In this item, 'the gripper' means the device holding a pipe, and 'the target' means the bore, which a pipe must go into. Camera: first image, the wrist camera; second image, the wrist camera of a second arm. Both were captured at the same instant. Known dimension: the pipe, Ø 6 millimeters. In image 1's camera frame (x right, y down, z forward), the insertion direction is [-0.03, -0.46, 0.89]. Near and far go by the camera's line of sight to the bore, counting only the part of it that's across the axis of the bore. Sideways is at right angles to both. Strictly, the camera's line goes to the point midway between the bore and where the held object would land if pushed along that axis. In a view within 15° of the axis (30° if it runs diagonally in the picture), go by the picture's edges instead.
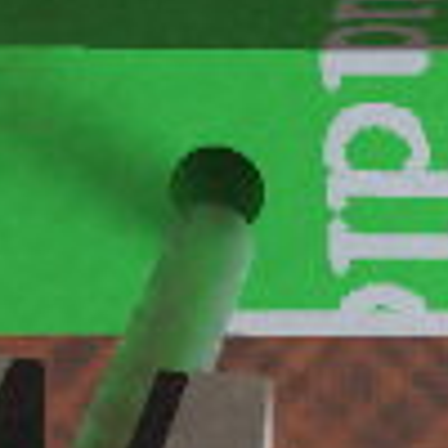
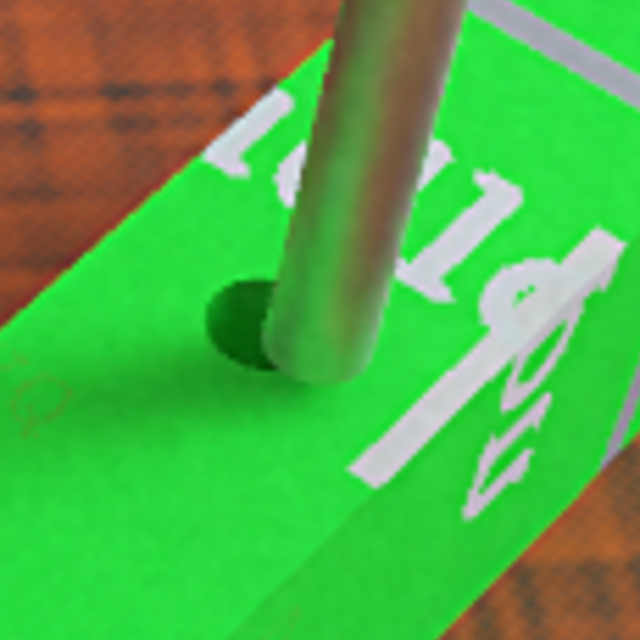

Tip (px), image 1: (212, 242)
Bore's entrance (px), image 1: (217, 190)
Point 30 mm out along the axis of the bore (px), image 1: (147, 360)
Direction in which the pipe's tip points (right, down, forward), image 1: [-0.03, -0.45, 0.89]
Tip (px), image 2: (317, 343)
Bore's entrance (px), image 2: (266, 324)
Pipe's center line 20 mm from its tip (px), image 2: (388, 63)
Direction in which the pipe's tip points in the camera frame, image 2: [-0.02, 0.58, 0.82]
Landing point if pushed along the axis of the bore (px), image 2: (313, 361)
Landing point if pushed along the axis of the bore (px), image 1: (214, 235)
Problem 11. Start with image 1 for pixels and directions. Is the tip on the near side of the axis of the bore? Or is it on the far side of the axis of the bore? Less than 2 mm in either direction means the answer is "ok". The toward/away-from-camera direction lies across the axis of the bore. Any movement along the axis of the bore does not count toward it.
Far side
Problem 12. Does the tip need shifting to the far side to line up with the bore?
No
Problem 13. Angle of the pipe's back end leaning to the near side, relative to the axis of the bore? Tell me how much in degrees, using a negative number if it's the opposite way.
1
